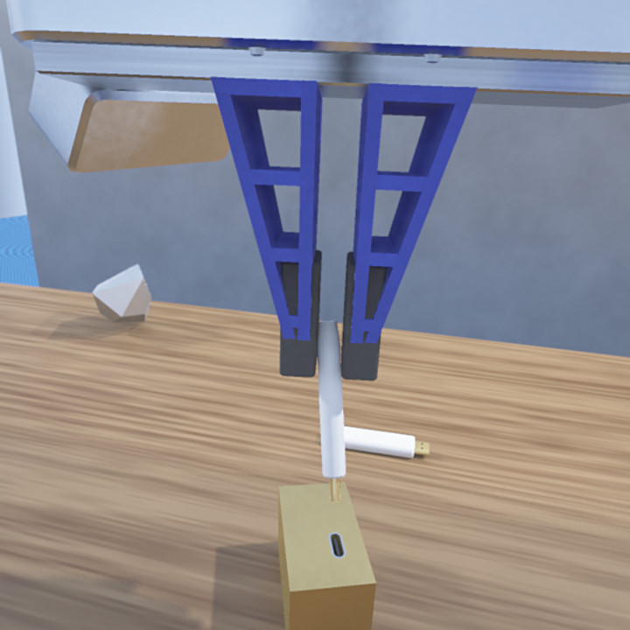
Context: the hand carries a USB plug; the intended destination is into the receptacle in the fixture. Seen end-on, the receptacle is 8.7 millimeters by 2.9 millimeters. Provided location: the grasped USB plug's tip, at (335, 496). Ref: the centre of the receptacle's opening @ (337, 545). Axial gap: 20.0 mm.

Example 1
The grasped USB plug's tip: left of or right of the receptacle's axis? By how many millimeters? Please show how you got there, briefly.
Leading end at (335, 496), receptacle at (337, 545)
Gap along the axis ≈ 20.0 mm
Pushed straight in, it lands at (331, 555)
Its miss has a component of 4.5 px left
Scale that way ≈ 3.52 px/mm
Offset = 4.5 / 3.52 = 1.3 mm
So: 1.3 mm left

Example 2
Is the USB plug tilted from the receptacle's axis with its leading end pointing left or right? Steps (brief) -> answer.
Leading end at (335, 496)
30 mm back along its center line: (330, 384)
If it were straight, that would be at (341, 396)
The difference has a component of 12.4 px left
At about 3.92 px/mm, that's 12.4 / 3.92 = 3.2 mm
Its rear end leans asin(3.2 / 30) = 6° that way, so its leading end points right
So: right

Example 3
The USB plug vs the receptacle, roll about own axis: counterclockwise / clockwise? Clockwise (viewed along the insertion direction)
clockwise

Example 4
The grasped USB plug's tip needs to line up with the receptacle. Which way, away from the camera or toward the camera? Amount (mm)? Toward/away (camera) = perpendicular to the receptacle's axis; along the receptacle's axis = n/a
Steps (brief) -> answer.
Leading end at (335, 496), receptacle at (337, 545)
Gap along the axis ≈ 20.0 mm
Pushed straight in, it lands at (331, 555)
Its miss has a component of 10.8 px toward the camera
Scale that way ≈ 2.73 px/mm
Offset = 10.8 / 2.73 = 4.0 mm
So: 4.0 mm away

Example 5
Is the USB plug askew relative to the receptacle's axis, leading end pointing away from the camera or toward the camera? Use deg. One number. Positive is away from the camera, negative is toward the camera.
-18

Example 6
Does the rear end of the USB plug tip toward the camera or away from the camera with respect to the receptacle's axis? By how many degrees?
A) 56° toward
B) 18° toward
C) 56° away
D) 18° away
D

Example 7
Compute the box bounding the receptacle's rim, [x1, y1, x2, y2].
[330, 533, 344, 556]

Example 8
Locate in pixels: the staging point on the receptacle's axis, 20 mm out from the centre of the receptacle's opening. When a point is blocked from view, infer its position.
(340, 487)

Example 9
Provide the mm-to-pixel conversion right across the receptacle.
3.5

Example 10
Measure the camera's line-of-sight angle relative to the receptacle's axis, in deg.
46

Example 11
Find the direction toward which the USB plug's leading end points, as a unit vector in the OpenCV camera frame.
[0.04, 1.00, 0.02]
